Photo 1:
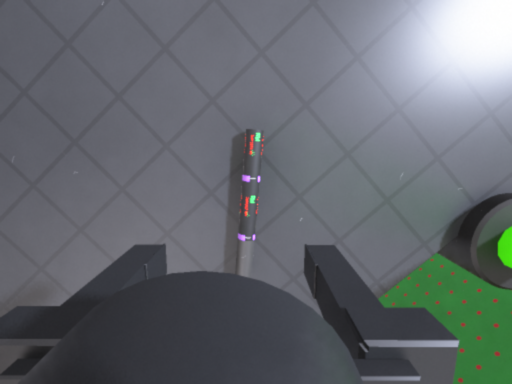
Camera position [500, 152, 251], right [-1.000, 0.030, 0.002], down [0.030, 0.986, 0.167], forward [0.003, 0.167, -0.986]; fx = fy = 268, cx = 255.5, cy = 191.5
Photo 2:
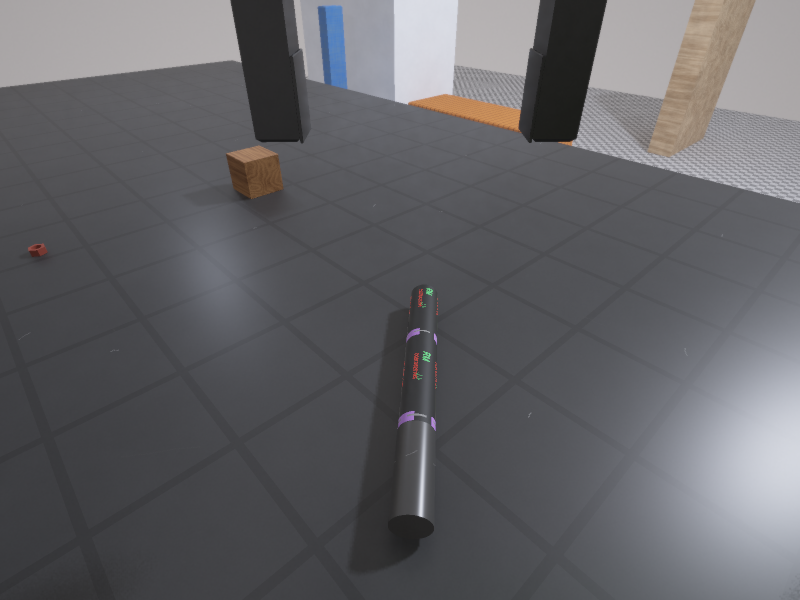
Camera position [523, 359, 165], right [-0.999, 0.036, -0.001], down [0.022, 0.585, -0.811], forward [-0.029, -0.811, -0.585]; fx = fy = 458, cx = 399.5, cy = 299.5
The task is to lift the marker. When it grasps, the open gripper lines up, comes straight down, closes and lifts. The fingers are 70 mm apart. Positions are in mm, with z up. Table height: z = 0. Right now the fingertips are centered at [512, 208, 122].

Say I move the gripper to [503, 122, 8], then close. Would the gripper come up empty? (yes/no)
yes

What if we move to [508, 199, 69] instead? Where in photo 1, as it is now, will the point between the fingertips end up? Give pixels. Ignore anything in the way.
[247, 214]

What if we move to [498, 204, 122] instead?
[262, 251]

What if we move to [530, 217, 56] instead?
[218, 234]

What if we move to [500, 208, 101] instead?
[258, 243]

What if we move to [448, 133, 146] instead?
[393, 90]

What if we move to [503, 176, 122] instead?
[251, 196]

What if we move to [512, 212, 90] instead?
[239, 243]

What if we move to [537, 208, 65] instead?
[207, 226]
